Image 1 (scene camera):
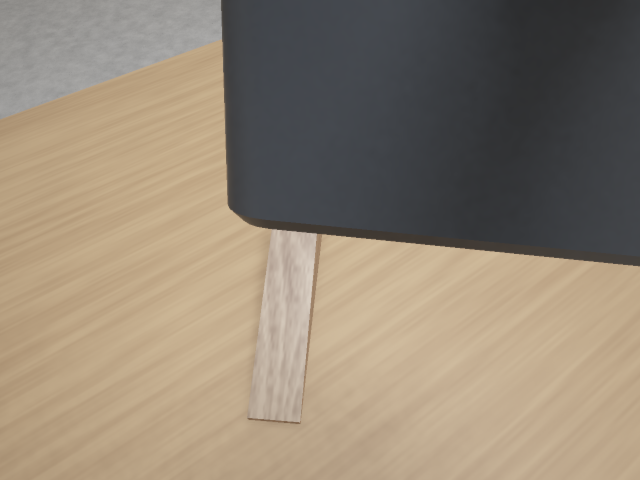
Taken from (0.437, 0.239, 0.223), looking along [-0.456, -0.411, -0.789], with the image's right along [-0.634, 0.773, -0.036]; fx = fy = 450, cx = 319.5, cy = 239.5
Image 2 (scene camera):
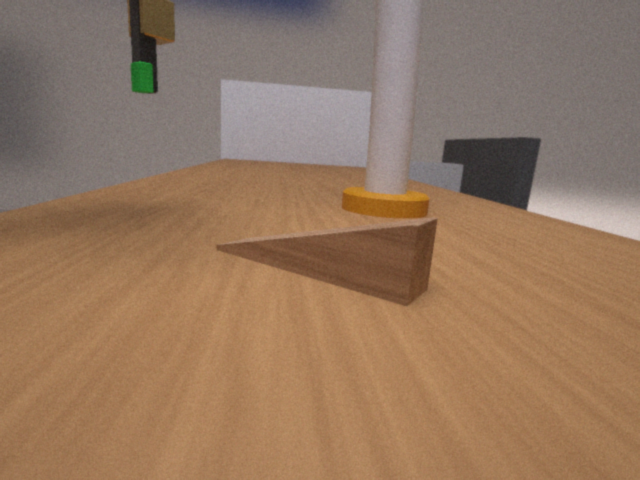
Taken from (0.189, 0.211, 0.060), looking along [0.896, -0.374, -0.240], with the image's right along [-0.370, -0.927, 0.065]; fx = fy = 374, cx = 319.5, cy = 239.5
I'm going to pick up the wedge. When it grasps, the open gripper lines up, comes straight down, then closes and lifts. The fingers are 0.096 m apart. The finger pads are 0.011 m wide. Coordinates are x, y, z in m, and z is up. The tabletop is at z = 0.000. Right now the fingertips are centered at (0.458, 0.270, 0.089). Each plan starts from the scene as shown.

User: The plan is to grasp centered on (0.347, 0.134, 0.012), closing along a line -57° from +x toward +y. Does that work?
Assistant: Yes.

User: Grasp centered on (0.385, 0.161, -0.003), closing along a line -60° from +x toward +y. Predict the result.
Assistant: A finger hits the table on the way in.

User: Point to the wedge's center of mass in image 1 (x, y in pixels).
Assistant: (291, 280)

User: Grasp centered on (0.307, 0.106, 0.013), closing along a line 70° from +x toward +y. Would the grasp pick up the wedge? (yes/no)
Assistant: no

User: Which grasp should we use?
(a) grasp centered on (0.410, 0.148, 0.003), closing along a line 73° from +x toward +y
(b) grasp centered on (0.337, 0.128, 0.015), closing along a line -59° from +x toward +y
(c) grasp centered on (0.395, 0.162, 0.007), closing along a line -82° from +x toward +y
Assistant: (b)

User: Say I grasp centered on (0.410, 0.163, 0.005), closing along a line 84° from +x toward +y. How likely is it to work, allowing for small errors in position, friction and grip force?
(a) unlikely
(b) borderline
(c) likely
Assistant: a
